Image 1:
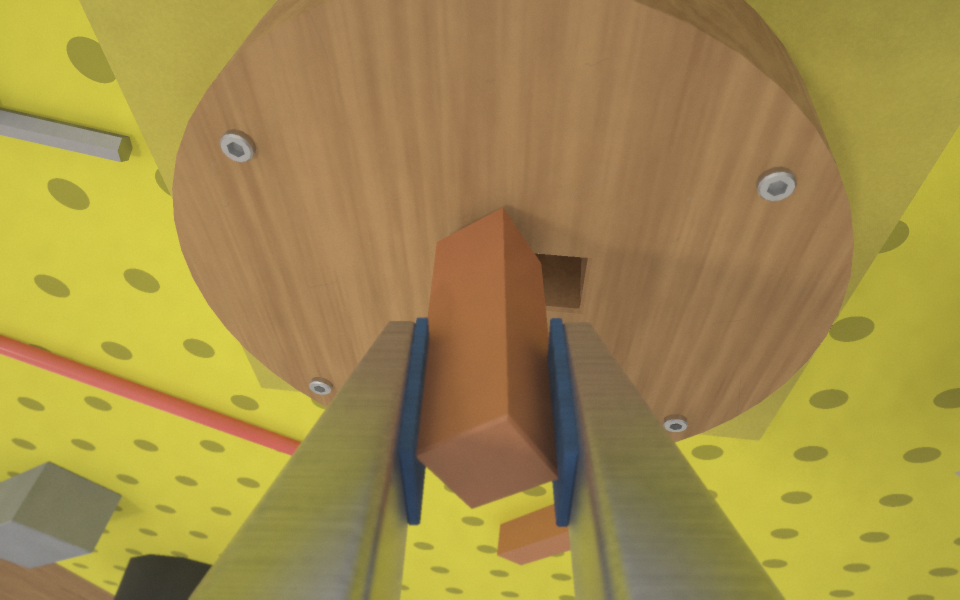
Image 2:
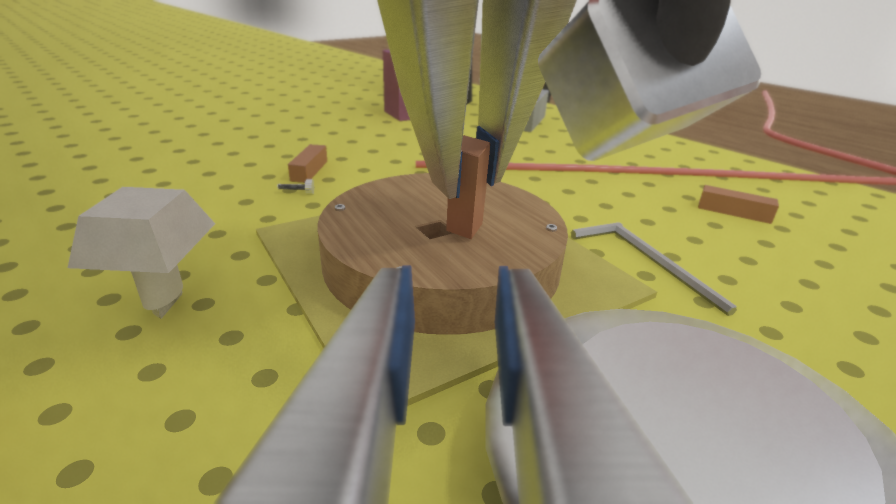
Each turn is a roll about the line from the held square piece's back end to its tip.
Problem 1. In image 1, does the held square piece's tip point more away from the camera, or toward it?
Away
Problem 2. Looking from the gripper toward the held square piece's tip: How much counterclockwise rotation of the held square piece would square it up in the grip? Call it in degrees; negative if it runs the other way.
-32
